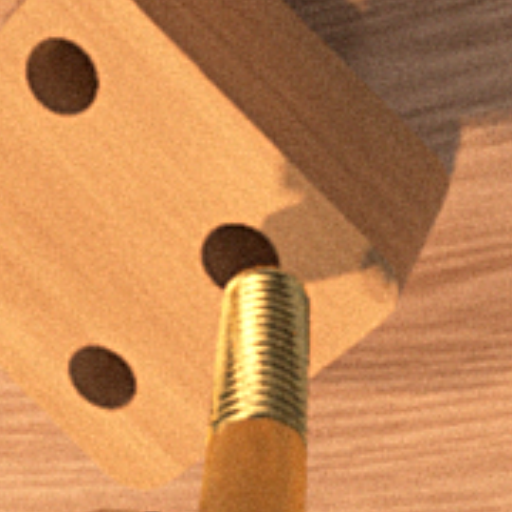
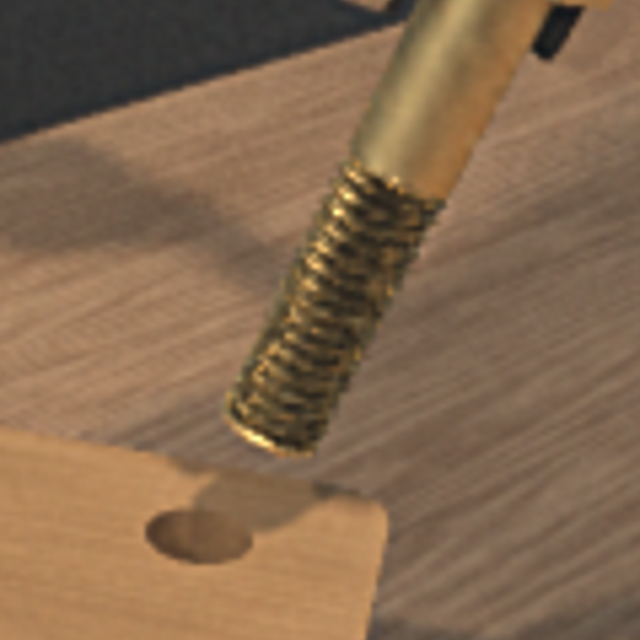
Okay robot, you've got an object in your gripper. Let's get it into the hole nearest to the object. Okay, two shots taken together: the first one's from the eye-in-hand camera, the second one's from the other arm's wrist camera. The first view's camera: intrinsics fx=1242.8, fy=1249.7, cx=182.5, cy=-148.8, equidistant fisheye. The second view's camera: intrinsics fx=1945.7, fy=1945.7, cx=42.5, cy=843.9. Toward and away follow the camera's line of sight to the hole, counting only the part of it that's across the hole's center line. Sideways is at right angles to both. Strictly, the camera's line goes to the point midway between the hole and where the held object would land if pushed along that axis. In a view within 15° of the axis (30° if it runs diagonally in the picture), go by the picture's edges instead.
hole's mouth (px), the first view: (239, 260)
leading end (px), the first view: (266, 300)
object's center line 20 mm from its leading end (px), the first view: (260, 395)
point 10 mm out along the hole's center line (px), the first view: (215, 291)
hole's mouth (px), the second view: (198, 536)
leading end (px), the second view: (267, 430)
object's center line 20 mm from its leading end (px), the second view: (350, 266)
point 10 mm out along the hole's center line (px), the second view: (209, 455)
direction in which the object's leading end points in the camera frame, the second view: [-0.37, 0.73, 0.57]
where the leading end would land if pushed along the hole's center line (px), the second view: (254, 520)
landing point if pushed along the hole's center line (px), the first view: (291, 264)

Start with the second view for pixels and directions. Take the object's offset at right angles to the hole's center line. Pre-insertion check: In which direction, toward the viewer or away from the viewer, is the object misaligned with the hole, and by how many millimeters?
Away from the viewer, 5.2 mm

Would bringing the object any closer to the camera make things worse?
No

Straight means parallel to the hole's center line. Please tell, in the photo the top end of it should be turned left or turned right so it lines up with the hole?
left

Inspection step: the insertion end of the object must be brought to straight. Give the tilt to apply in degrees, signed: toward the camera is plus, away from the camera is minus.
-4°

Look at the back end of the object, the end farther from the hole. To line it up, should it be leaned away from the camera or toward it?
Toward it

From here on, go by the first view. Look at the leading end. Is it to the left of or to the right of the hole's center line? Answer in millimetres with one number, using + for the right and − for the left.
6.4

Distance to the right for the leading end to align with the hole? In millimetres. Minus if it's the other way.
-6.4

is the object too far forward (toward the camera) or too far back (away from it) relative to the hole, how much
too far forward, 4.6 mm

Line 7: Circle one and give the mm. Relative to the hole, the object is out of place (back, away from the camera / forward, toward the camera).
Forward, toward the camera, 4.6 mm
